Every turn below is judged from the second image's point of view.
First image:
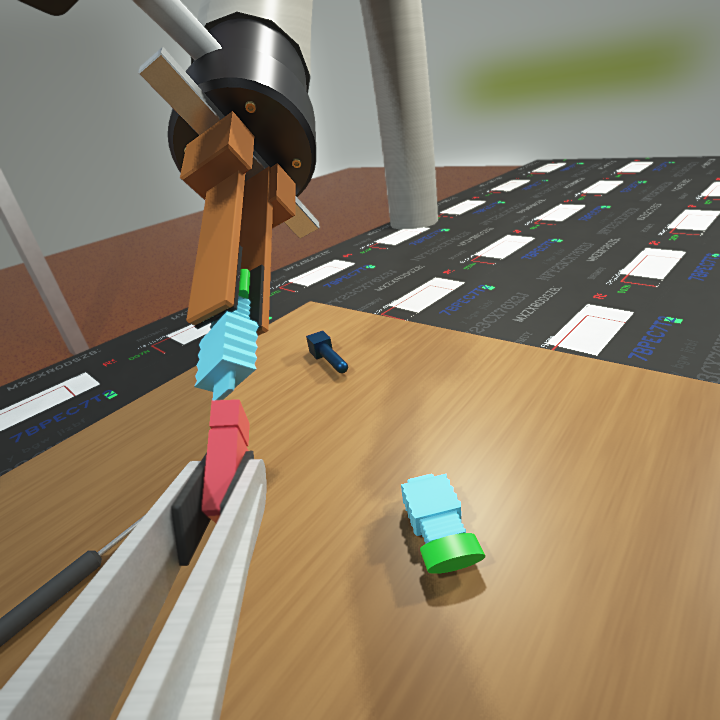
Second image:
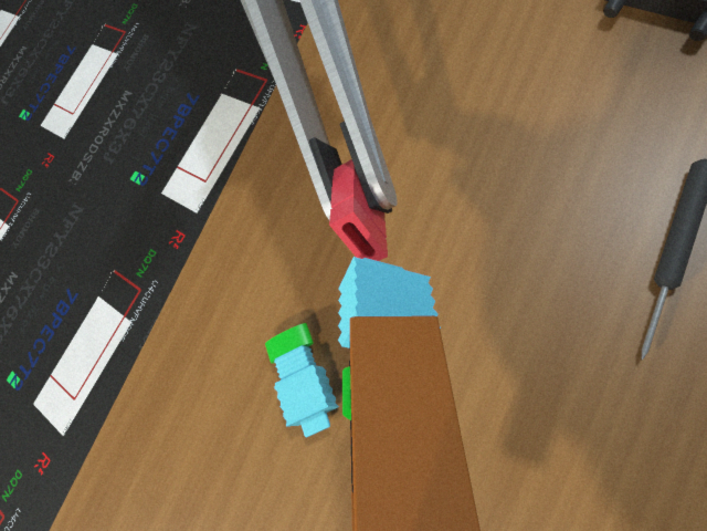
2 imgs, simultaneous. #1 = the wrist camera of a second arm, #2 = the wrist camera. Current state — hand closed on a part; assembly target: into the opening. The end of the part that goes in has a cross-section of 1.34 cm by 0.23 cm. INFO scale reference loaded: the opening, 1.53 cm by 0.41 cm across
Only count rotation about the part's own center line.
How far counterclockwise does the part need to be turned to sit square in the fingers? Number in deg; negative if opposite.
19
